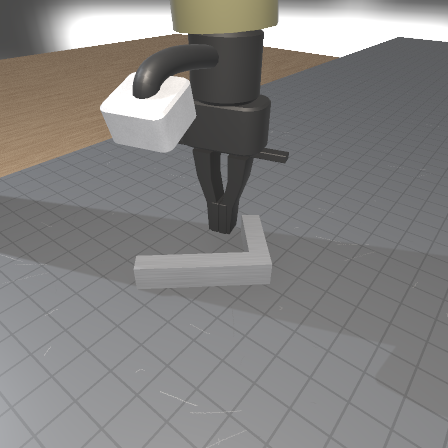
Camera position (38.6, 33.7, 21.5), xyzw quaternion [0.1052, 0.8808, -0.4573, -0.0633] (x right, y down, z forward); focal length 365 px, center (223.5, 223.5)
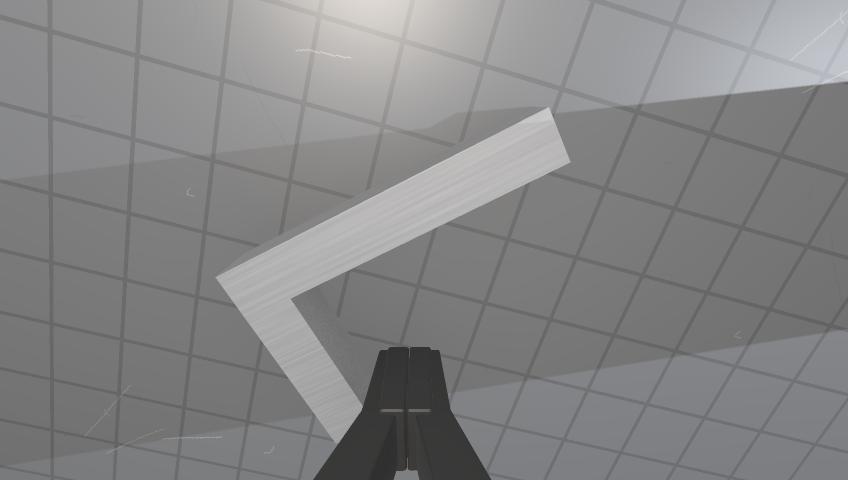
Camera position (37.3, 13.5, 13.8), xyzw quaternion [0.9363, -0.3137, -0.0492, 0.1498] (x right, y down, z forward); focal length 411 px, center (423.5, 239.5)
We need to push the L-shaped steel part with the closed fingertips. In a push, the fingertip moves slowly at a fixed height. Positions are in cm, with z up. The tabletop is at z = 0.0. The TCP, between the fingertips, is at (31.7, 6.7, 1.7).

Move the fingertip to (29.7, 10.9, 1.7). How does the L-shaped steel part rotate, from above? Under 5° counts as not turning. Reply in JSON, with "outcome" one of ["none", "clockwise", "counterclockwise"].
{"outcome": "clockwise"}

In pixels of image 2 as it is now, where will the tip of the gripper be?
(285, 317)

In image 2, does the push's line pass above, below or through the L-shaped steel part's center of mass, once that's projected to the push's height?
Below it

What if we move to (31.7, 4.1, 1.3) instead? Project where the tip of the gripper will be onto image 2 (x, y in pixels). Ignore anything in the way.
(454, 414)
